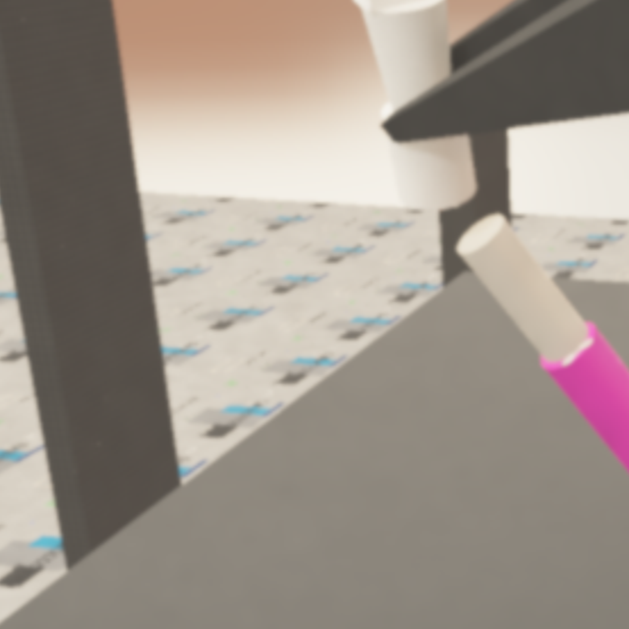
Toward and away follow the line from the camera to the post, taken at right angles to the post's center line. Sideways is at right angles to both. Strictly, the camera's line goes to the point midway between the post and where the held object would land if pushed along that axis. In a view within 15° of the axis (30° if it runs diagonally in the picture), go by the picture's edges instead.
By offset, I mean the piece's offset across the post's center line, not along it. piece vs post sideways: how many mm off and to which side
2 mm, left
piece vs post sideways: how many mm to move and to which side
2 mm, right
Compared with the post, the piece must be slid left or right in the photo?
Right
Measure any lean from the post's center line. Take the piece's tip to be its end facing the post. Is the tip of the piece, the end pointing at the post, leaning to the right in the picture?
No
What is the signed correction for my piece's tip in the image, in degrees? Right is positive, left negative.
26.7°
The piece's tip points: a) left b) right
a
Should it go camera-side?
Yes.
